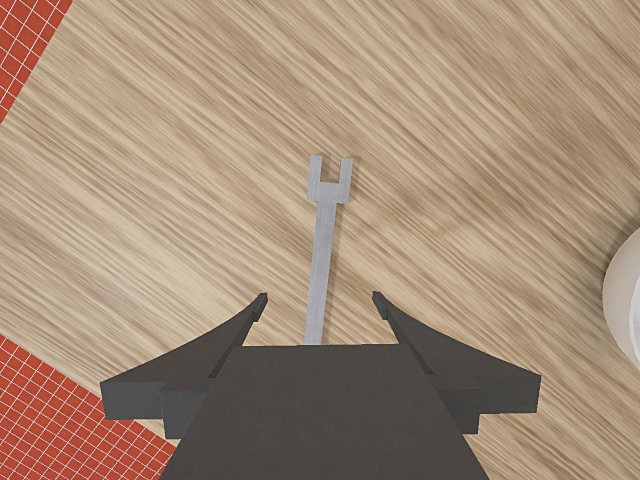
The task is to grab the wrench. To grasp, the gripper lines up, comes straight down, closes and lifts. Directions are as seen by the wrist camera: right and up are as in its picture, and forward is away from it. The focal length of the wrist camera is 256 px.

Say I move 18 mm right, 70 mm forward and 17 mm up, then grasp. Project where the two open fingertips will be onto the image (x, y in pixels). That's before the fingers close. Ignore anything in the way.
[303, 260] and [376, 259]

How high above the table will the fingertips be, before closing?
4 mm

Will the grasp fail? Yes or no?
No

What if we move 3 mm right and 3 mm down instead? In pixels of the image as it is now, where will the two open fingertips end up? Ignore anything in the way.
[272, 301] and [377, 299]

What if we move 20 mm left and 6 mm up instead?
[235, 287] and [340, 286]

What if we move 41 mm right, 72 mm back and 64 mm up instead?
[344, 156] and [533, 154]

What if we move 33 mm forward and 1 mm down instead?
[276, 288] and [363, 287]

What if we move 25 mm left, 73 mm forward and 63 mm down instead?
[256, 348] and [328, 347]

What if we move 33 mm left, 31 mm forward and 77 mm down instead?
[231, 392] and [319, 390]

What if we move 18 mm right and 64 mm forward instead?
[303, 280] and [378, 279]

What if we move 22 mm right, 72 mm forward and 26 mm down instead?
[308, 307] and [380, 306]
